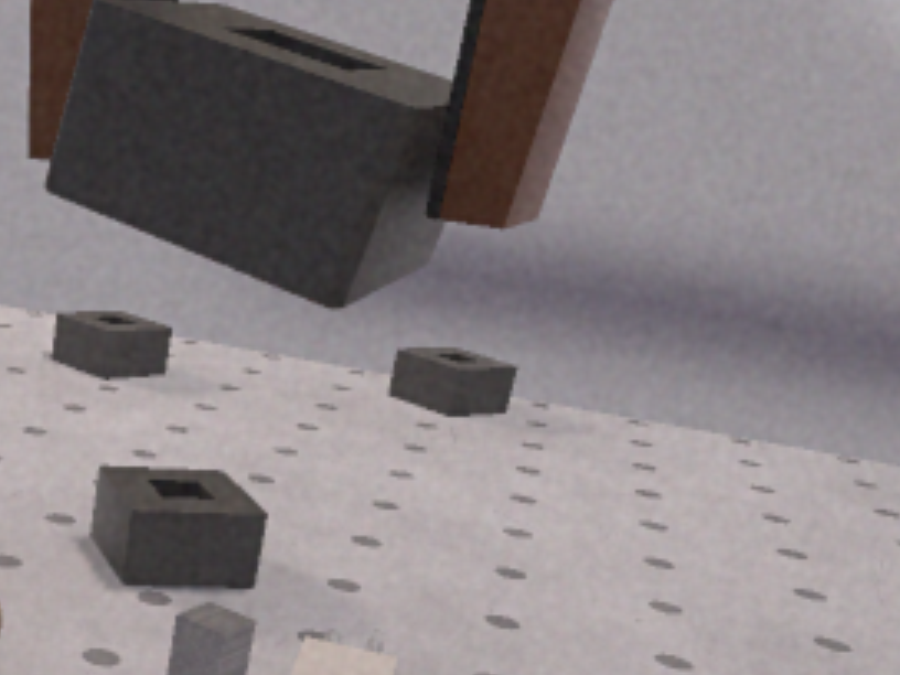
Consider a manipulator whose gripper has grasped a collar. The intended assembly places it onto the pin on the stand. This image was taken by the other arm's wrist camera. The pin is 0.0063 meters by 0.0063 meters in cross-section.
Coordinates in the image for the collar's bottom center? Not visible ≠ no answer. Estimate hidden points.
(244, 229)
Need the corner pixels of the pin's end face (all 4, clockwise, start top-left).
(176, 614), (209, 601), (256, 620), (224, 634)
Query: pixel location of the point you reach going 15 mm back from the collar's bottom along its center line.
(296, 77)
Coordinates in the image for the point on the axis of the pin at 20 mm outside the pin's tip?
(246, 443)
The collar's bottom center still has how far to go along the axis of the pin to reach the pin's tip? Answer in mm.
41.4 mm
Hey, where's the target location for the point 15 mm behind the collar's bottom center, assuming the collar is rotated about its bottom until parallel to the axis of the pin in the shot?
(269, 71)
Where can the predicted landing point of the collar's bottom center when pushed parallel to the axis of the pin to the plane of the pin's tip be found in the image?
(183, 605)
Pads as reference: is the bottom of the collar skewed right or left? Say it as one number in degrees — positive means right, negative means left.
-12
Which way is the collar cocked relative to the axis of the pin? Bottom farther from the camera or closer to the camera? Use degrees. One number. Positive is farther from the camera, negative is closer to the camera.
7
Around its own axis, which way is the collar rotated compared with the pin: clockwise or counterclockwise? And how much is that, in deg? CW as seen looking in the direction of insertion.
counterclockwise, 13°
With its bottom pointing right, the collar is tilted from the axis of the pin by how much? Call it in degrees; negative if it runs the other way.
-10
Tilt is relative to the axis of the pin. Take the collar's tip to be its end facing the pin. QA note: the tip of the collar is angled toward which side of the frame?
Left
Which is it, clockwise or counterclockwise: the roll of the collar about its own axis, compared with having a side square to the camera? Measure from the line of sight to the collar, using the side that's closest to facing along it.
clockwise
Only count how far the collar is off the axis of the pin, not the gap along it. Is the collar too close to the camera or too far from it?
Too far
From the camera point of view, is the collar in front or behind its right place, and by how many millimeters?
Behind, 1.9 mm
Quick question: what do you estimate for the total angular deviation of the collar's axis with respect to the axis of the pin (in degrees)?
12°
